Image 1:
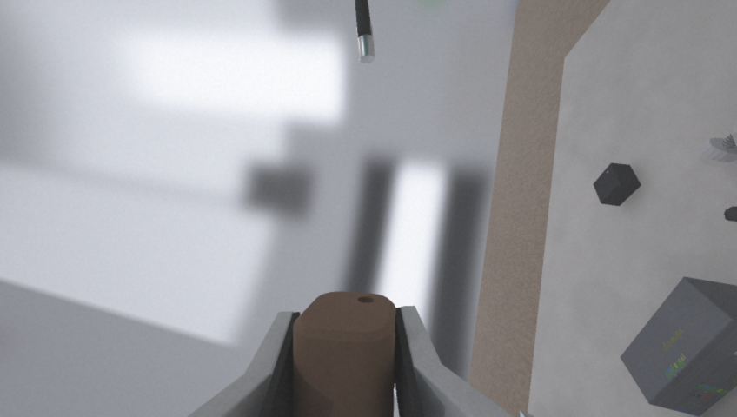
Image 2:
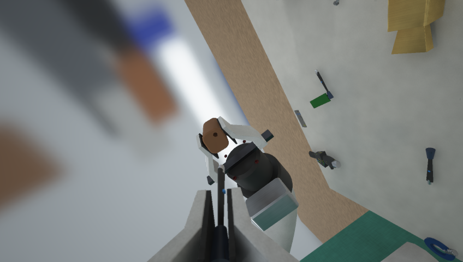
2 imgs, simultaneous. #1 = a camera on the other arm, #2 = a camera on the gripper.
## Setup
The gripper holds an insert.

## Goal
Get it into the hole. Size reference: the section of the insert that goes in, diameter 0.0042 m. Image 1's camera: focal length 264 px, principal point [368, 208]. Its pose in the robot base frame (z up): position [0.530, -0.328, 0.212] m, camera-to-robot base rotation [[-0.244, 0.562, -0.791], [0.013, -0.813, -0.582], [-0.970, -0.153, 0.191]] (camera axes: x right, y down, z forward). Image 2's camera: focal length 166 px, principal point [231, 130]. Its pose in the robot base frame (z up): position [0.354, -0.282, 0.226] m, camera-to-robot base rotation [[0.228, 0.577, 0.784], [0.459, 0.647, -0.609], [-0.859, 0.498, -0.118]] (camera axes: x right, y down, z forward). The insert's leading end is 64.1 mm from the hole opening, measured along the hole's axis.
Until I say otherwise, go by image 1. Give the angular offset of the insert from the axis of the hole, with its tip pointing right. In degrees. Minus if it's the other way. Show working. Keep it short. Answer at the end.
Tip at [367, 59]
10 mm back along its center line: [363, 20]
If it were straight, that would be at [367, 20]
The difference has a component of 4.5 px left
At about 3.83 px/mm, that's 4.5 / 3.83 = 1.2 mm
Its rear end leans asin(1.2 / 10) = 7° that way, so its tip points right
So: 7
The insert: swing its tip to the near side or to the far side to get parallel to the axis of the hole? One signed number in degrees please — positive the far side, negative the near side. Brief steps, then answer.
If it were straight, the insert would be seen about 118° from end-on
It's seen about 118° from end-on
Its rear end leans 118 - 118 = 0°
So: 0
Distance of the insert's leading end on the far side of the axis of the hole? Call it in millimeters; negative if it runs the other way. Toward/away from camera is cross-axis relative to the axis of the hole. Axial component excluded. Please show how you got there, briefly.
Image 1: tip at [367, 59], hole at [366, 299]
Image 2: tip at [221, 167], hole at [215, 134]
Let g be the gap along the axis, d the offset away from image 1's camera, and s the offset to the right in image 1
s ≈ -0.7 mm
In image 1 it looks 59.4 mm out along the axis: 0.93 g + 0.36 d = 59.4
In image 2 it looks 21.8 mm out along the axis: 0.32 g - 0.82 d - 0.48 s = 21.8
Solving: g = 64.3 mm, d = -1.1 mm
So: -1.1
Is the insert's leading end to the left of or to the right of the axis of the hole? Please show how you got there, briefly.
Tip at [367, 59], hole at [366, 299]
Gap along the axis ≈ 64.1 mm
Pushed straight in, it lands at [363, 301]
Its miss has a component of 2.5 px left
Scale that way ≈ 3.67 px/mm
Offset = 2.5 / 3.67 = 0.7 mm
So: left
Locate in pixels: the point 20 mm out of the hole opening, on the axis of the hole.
[367, 226]
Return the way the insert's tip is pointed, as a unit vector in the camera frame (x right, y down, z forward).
[0.10, 0.99, 0.03]
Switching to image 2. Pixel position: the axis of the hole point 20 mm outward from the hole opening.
[216, 141]
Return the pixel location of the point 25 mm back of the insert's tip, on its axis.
[221, 193]
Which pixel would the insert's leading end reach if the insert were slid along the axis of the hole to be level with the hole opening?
[215, 136]
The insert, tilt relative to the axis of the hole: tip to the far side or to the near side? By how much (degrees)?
near side, 3 deg
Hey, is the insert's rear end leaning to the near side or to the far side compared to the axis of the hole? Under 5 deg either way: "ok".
ok
